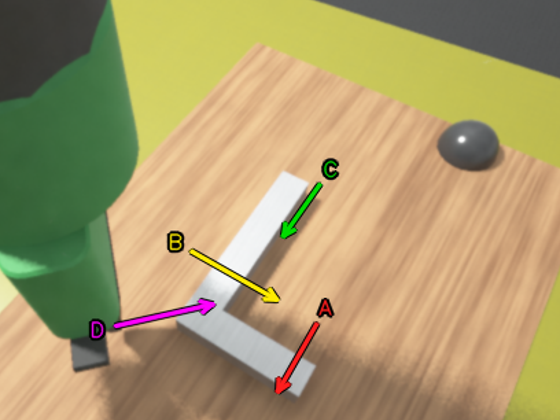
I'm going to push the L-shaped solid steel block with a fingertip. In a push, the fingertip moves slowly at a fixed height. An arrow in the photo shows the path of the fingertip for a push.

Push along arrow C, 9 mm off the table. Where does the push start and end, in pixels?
From (319, 184) to (283, 235)

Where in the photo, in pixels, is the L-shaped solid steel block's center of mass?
(249, 283)

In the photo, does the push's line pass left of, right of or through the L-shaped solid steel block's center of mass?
Through it

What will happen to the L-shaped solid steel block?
It slides along with almost no turn.
